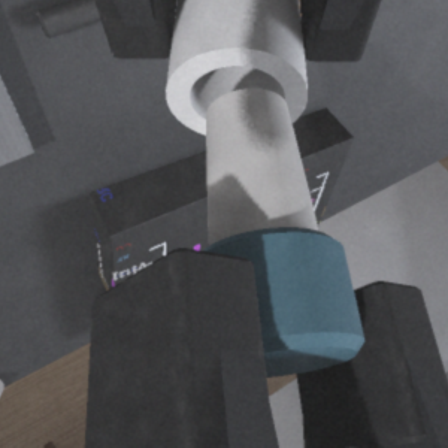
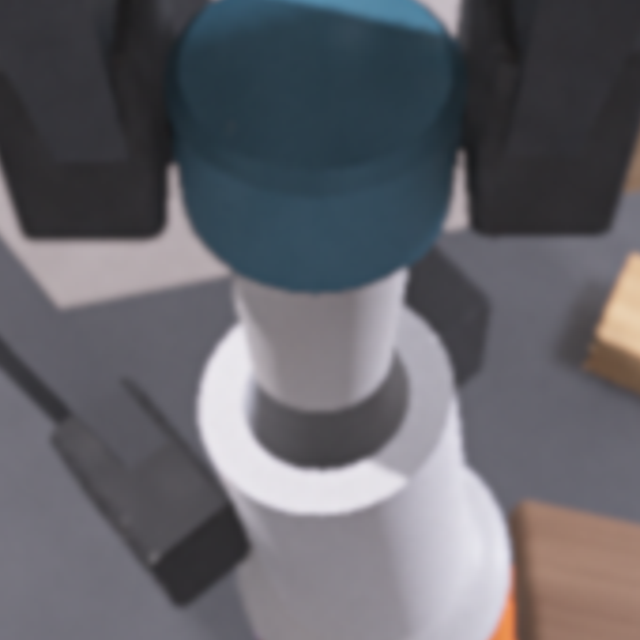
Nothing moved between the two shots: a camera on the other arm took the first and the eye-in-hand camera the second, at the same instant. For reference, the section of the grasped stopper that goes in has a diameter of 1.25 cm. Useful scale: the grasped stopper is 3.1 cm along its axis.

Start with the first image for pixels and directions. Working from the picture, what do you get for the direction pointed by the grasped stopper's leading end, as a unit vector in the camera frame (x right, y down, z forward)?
[-0.12, -0.82, 0.57]
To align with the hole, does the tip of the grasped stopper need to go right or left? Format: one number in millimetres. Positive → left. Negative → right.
1.3
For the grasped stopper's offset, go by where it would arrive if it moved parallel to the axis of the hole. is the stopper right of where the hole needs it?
yes
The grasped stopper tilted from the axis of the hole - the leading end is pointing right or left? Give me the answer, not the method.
left
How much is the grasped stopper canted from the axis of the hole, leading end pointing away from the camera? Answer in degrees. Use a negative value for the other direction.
-4
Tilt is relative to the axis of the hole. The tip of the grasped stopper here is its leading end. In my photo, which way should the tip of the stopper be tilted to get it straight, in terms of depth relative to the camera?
Away from the camera
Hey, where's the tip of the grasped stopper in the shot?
(246, 113)
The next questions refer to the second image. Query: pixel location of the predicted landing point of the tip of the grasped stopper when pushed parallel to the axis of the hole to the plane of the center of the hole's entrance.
(326, 372)
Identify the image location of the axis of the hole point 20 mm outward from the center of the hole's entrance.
(284, 249)
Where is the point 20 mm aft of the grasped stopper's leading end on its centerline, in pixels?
(317, 184)
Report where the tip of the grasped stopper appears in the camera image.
(319, 348)
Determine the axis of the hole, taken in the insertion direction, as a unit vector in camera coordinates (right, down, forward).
[0.12, 0.51, 0.85]
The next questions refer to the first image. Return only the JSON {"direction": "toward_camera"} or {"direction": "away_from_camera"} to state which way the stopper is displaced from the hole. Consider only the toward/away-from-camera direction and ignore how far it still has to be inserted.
{"direction": "toward_camera"}
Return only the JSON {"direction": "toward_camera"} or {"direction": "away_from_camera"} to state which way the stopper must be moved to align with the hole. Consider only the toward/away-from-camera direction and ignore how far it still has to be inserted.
{"direction": "away_from_camera"}
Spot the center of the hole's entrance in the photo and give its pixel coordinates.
(237, 98)
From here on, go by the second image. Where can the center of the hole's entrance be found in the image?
(325, 395)
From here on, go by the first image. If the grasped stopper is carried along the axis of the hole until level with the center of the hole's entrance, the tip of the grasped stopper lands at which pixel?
(246, 91)
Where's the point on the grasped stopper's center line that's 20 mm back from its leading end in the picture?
(266, 259)
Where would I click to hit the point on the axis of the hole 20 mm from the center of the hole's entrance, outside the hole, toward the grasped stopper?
(235, 229)
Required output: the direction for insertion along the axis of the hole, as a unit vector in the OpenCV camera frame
[-0.01, -0.78, 0.63]
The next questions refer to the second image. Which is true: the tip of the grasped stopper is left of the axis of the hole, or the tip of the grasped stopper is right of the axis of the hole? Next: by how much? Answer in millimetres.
0.5 mm right
